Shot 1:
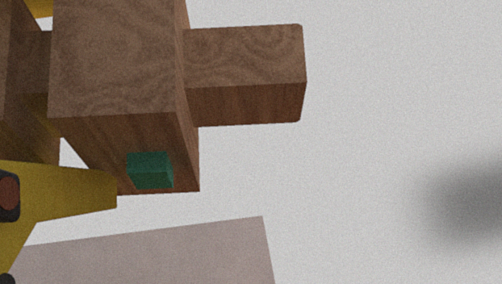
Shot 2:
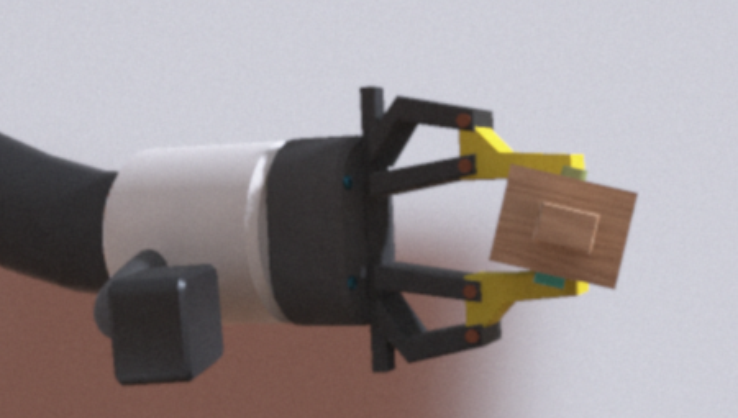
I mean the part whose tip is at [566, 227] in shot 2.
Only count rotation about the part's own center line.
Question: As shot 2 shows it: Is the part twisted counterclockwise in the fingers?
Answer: No
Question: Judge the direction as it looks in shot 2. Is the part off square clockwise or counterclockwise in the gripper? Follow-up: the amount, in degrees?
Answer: 15.3° clockwise
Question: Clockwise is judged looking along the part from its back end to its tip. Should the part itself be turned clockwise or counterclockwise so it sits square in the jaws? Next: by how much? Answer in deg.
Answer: 15.3° clockwise
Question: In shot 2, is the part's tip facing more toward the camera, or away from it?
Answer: Toward
